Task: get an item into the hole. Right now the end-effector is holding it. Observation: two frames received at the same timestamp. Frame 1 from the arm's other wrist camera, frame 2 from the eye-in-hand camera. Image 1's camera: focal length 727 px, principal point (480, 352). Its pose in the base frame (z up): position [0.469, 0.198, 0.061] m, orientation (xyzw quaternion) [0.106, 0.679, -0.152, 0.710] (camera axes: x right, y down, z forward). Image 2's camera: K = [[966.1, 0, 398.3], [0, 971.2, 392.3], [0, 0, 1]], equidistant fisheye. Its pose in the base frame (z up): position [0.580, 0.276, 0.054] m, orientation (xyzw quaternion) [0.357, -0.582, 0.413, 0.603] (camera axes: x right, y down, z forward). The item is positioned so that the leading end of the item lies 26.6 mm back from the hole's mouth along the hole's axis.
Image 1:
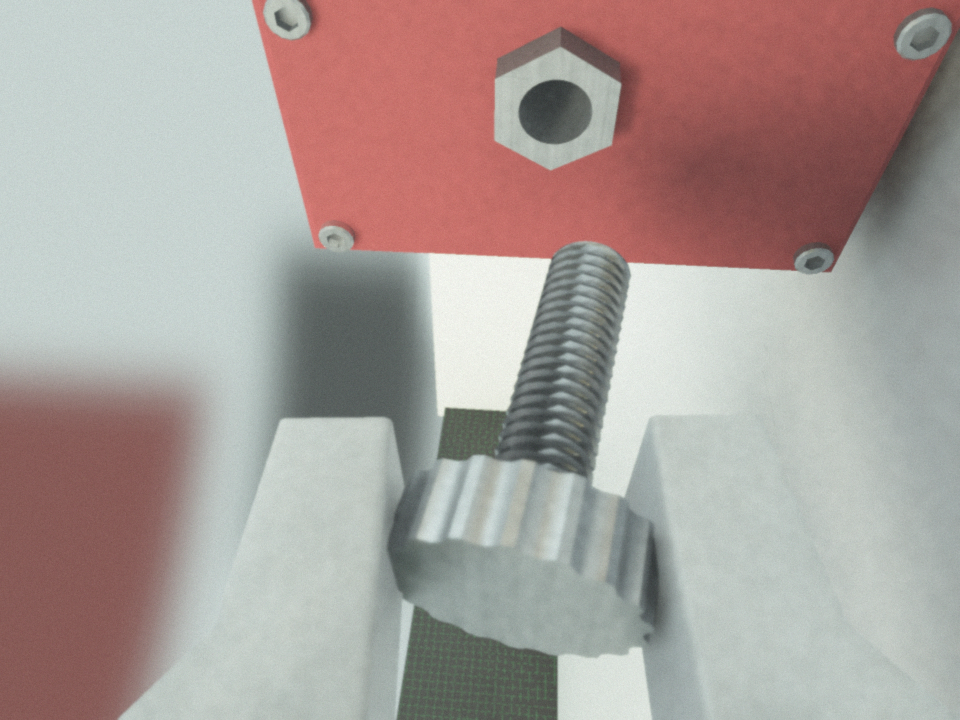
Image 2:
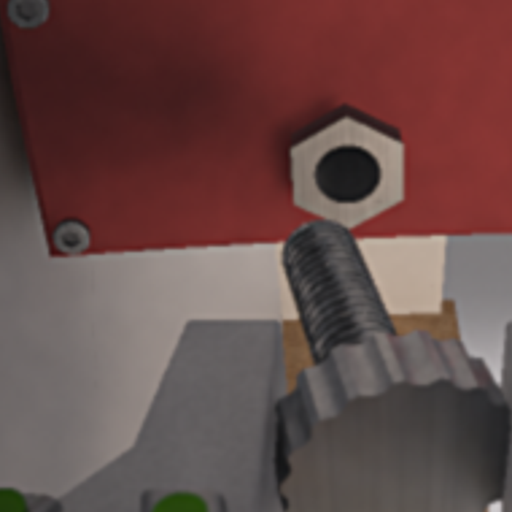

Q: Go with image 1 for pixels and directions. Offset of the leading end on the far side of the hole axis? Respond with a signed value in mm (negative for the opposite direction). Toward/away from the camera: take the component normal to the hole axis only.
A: 3.9
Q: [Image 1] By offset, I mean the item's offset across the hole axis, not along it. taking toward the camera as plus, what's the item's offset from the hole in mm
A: -3.9 mm
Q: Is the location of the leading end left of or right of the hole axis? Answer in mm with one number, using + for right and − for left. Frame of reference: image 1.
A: 4.4
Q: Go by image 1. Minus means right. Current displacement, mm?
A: -4.4 mm
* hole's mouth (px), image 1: (555, 113)
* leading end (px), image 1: (589, 270)
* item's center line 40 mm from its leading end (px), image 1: (513, 592)
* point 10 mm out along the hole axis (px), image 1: (554, 157)
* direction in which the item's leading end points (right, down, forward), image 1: [0.25, -0.76, 0.59]
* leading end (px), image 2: (318, 251)
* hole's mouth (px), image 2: (347, 174)
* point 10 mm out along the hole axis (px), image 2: (350, 207)
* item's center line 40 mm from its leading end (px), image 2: (401, 469)
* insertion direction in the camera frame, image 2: [-0.08, -0.66, 0.75]
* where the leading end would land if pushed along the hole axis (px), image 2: (315, 155)
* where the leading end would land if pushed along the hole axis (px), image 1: (586, 136)
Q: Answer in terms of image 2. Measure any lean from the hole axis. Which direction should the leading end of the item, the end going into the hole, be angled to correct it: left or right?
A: right
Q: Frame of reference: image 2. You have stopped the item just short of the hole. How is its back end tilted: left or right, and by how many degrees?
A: Right, 10°
